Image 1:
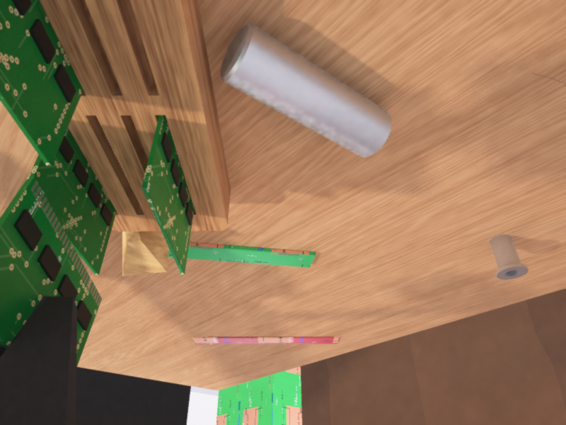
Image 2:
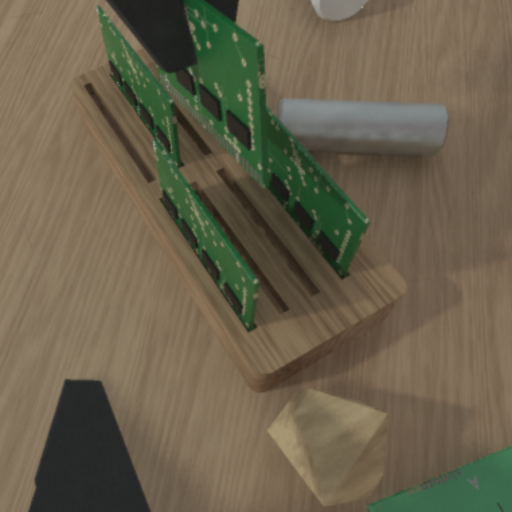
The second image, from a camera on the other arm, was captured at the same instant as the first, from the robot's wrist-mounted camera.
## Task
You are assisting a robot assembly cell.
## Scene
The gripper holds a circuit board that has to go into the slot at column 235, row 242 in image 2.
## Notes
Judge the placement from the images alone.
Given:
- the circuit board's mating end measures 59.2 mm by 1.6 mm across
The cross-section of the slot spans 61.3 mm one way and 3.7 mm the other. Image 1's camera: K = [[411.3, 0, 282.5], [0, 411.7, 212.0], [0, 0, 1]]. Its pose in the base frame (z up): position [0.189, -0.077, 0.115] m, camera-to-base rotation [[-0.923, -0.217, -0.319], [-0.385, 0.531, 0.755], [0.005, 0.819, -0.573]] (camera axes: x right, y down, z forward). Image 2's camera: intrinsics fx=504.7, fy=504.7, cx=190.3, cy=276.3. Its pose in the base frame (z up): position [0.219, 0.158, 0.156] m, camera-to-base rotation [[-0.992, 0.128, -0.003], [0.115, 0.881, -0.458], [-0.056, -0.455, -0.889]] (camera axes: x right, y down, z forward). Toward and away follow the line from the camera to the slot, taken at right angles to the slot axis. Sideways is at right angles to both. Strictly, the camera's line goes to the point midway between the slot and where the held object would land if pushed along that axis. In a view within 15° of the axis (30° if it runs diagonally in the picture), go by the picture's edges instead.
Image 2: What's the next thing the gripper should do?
Tilt the circuit board's rear end 6° to the right and 9° toward the viewer, pivoting on its leading end. Move the circuit board 8.4 mm to the right and 11.7 mm toward the viewer. Then guide it straight in.
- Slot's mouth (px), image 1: (119, 172)
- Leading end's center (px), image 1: (71, 246)
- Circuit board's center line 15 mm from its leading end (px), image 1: (52, 285)
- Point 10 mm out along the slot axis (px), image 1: (113, 191)
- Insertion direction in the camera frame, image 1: [-0.01, -0.82, 0.57]
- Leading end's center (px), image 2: (208, 128)
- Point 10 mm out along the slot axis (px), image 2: (235, 227)
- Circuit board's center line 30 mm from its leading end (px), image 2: (193, 25)
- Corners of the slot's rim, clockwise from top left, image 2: (187, 185), (196, 180), (289, 309), (280, 314)
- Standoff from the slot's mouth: 43.5 mm
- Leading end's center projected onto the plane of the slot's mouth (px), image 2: (211, 215)
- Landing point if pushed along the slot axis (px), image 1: (104, 148)
